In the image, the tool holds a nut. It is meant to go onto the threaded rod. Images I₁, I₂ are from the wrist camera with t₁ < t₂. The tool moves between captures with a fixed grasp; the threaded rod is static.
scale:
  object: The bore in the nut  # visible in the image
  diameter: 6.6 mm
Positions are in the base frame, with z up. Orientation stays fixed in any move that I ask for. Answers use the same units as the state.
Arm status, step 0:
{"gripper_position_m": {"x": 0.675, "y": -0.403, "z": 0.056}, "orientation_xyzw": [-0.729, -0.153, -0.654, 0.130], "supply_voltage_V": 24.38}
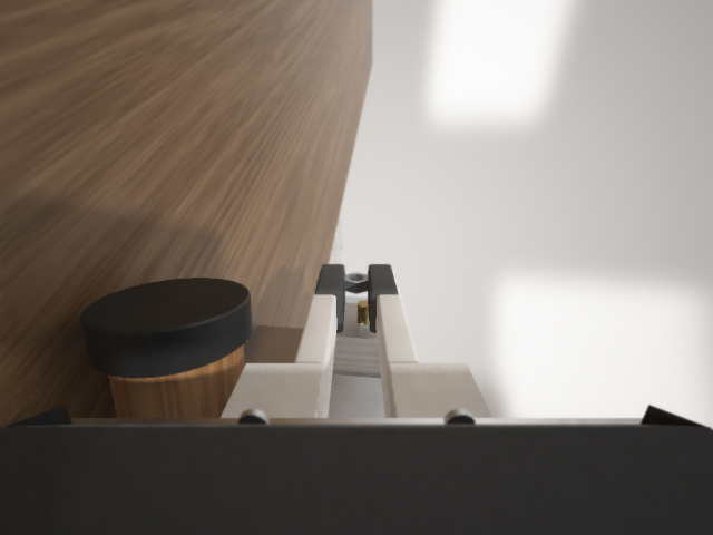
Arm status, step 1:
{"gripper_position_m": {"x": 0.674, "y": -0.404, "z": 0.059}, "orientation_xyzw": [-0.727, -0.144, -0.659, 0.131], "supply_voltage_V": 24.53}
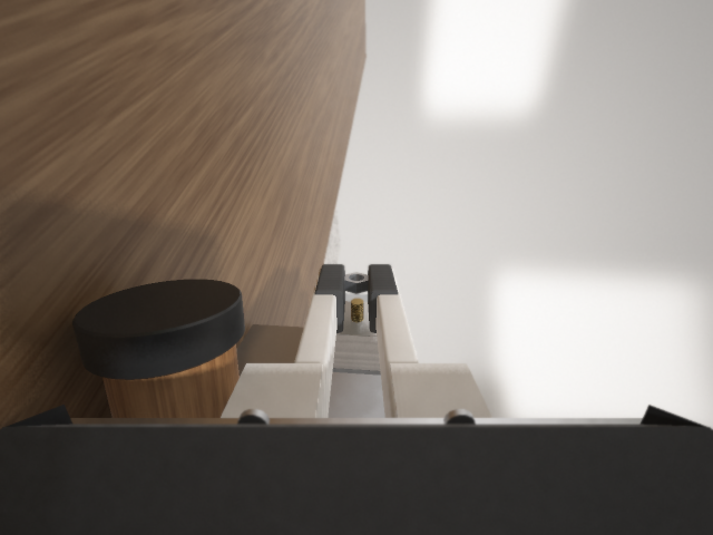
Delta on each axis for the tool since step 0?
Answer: {"x": -0.001, "y": -0.001, "z": 0.003}

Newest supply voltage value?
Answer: 24.53 V

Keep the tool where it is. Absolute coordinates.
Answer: {"x": 0.674, "y": -0.404, "z": 0.059}
